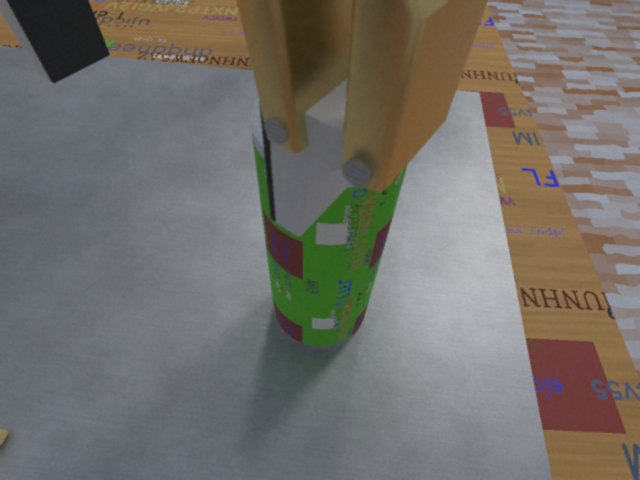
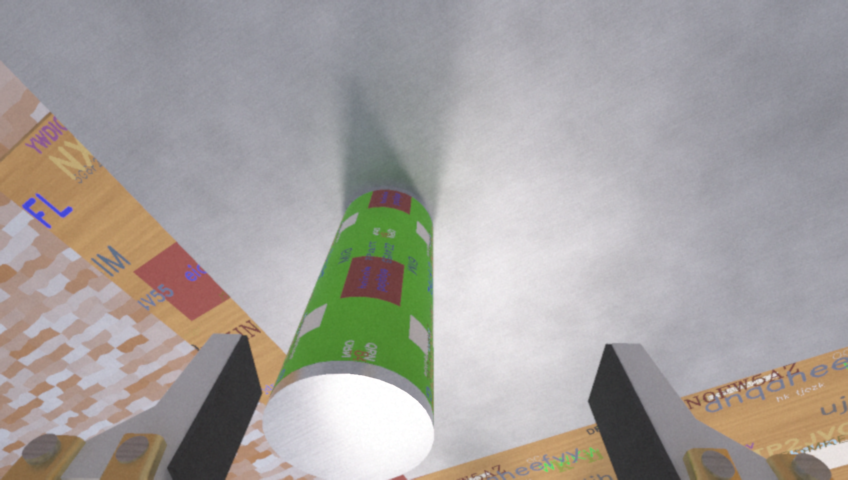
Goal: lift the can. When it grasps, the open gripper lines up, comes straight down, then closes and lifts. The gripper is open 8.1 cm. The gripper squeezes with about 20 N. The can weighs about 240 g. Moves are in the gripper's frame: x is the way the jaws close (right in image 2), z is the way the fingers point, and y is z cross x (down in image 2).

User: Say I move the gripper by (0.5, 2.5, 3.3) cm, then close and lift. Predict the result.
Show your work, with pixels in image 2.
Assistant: Open fingertips: (318, 343) and (560, 349)
Their height above the table: 11.2 cm
Way in: a finger hits the can at (305, 417).
Answer: A finger hits the can on the way in.

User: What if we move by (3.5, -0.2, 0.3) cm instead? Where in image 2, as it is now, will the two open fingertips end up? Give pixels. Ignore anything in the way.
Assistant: (402, 352) and (739, 360)

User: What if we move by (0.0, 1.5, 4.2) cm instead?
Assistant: (308, 304) and (545, 310)

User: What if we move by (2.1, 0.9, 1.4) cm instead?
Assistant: (355, 350) and (647, 357)

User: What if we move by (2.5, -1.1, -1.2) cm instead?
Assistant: (346, 374) and (753, 384)
